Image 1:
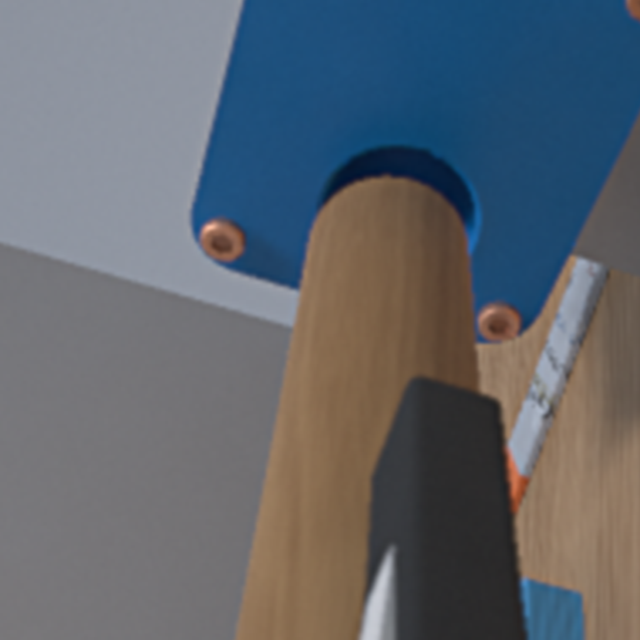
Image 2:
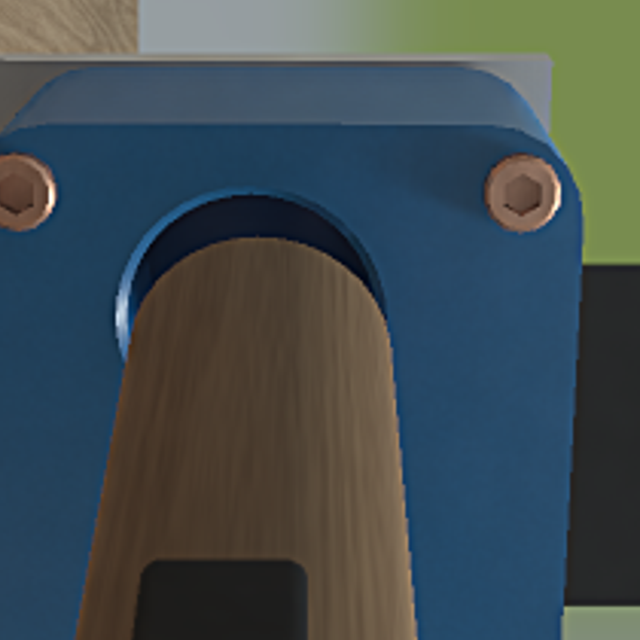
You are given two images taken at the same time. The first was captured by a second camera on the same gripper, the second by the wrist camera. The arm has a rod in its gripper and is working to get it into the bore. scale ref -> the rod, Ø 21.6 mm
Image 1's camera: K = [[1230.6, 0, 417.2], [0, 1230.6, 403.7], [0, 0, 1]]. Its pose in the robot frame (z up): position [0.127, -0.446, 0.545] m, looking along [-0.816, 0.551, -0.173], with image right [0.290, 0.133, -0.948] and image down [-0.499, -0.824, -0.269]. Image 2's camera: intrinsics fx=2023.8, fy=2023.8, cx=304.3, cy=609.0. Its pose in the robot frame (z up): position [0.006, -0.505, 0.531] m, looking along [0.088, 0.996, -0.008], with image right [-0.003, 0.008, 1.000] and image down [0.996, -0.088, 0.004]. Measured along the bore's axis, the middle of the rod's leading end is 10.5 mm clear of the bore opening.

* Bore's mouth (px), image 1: (398, 219)
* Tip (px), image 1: (388, 253)
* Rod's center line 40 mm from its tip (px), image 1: (381, 408)
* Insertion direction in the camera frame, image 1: [0.04, -0.64, 0.77]
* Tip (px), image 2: (260, 362)
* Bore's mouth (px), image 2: (251, 322)
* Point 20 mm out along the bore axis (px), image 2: (242, 387)
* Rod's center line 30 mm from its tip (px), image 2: (251, 541)
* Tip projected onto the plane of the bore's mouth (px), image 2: (263, 329)
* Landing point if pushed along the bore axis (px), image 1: (393, 213)
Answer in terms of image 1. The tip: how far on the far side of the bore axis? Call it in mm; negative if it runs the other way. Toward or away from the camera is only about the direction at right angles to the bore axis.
-0.9
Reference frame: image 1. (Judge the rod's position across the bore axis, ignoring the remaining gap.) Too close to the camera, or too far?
Too close.
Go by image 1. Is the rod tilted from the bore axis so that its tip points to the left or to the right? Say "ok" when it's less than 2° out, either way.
ok
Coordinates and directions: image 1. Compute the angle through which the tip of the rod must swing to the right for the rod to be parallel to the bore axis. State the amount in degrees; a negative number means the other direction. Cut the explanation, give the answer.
1
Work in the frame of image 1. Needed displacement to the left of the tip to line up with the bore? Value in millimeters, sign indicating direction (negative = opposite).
-0.9
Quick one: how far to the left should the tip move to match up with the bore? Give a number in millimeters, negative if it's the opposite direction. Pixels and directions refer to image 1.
-0.9
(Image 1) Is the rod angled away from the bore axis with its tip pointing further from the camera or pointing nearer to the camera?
Further
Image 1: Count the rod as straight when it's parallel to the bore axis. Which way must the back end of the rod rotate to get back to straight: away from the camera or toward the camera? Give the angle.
Away from the camera, 9°
